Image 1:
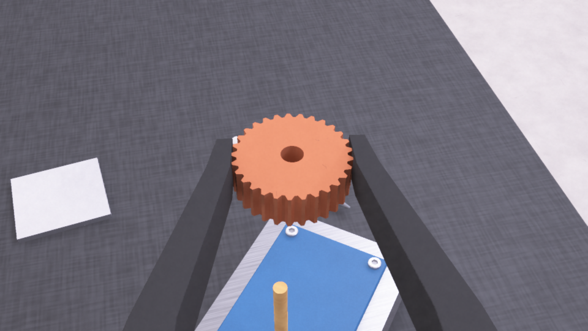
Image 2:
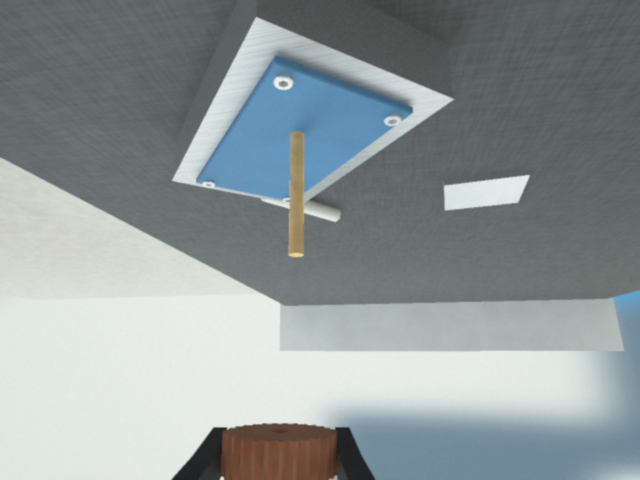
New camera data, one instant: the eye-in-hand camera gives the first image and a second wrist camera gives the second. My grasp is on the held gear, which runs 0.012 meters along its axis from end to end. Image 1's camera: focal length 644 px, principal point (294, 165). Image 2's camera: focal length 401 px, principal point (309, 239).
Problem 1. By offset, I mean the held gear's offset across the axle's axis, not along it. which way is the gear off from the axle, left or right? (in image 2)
left
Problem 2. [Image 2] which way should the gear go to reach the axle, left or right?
right
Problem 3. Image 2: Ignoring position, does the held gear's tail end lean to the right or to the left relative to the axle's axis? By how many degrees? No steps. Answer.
left, 1°
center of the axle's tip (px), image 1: (280, 287)
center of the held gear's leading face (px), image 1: (291, 180)
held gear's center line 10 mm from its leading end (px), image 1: (292, 158)
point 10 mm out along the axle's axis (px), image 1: (279, 272)
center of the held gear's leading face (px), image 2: (280, 431)
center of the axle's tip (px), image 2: (296, 255)
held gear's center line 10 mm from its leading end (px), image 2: (279, 464)
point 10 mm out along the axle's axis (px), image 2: (295, 281)
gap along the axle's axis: 60 mm
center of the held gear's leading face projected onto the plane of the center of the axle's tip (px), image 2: (283, 254)
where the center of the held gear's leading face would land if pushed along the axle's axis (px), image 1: (292, 287)
